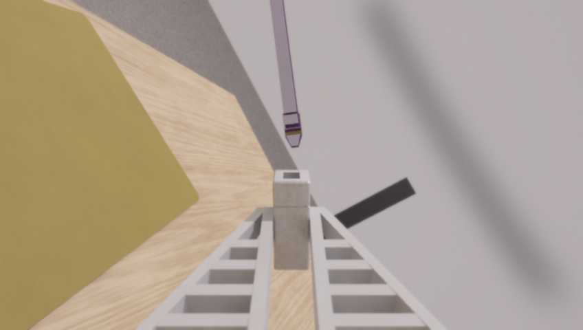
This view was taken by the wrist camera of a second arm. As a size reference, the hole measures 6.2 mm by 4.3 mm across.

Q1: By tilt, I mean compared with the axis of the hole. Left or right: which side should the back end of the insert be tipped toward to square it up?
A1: Right

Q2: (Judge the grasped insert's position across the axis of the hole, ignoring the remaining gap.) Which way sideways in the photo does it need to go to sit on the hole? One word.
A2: left

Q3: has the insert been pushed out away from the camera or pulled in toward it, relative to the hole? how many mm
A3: pulled in toward the camera, 1.5 mm

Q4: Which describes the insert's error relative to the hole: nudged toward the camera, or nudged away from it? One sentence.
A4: It's nudged toward the camera.

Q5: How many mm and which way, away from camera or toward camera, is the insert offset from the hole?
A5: 1.5 mm toward the camera.
